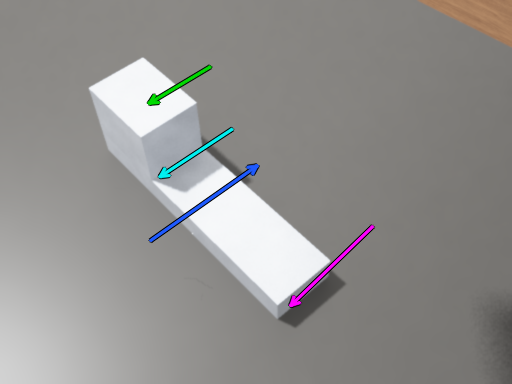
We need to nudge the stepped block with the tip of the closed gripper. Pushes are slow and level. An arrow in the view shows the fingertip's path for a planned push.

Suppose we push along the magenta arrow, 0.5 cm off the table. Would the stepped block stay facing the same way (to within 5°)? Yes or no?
No

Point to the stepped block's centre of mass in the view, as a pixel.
(182, 165)
